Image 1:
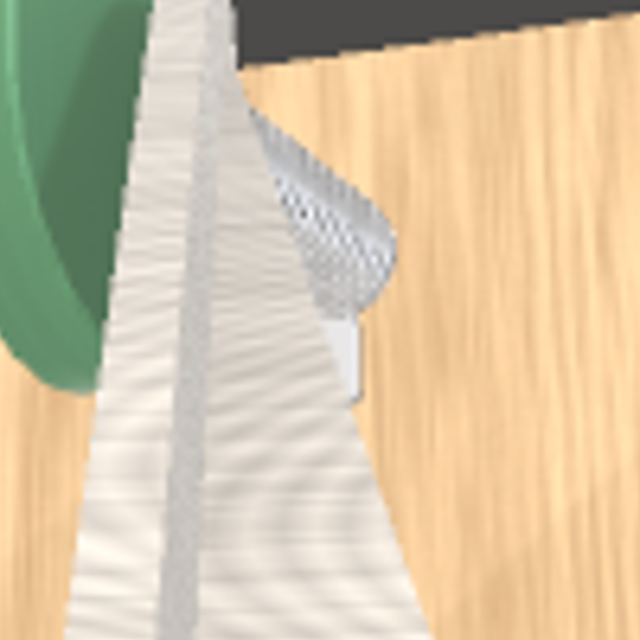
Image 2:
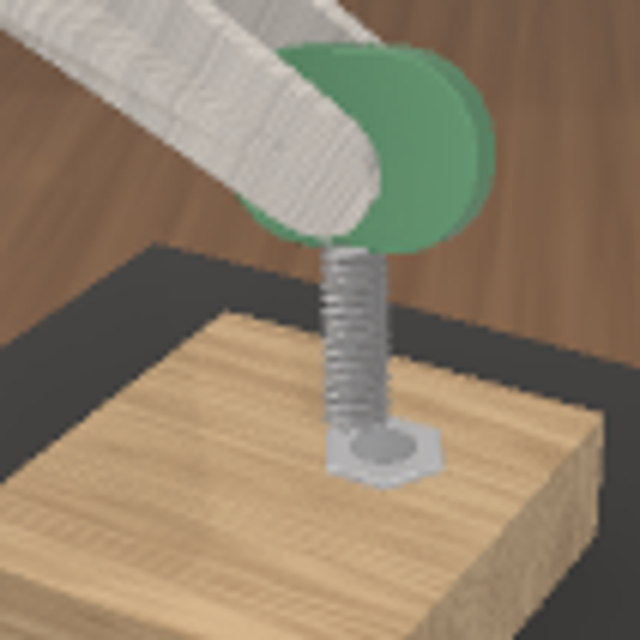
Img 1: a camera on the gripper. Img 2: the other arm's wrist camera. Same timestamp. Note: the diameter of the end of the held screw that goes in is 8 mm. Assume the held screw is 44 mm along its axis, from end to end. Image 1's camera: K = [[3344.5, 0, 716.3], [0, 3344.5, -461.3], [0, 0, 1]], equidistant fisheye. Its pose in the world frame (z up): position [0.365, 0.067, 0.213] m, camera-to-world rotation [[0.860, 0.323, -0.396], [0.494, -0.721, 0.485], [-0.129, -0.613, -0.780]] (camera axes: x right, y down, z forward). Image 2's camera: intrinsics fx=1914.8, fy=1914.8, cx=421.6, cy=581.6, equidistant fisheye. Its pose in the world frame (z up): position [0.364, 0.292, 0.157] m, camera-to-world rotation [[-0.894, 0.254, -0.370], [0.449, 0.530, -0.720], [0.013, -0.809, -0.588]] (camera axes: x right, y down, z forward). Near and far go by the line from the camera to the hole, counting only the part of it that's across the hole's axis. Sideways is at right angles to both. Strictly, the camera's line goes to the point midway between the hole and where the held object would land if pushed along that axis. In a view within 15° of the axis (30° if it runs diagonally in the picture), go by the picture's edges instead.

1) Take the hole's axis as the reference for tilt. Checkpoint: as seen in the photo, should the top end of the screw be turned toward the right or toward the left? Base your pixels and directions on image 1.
right
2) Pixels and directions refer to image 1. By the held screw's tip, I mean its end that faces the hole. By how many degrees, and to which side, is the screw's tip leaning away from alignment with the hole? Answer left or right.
13 degrees, right
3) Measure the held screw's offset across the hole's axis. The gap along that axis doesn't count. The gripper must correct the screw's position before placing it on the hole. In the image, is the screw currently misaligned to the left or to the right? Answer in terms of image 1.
To the right
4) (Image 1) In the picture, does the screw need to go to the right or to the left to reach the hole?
It needs to go to the left.
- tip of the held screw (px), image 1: (337, 259)
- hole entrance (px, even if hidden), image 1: (240, 343)
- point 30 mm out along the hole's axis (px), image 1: (100, 109)
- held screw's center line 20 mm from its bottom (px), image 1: (187, 148)
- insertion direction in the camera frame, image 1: [0.13, 0.61, 0.78]
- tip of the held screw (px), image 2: (357, 421)
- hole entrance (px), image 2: (383, 445)
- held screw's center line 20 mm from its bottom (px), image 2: (355, 254)
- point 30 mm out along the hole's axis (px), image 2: (384, 223)
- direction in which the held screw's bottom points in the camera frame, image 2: [0.00, 0.92, 0.39]
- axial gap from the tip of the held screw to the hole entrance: 7.9 mm
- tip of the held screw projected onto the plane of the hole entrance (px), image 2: (357, 478)
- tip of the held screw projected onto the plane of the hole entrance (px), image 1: (366, 315)
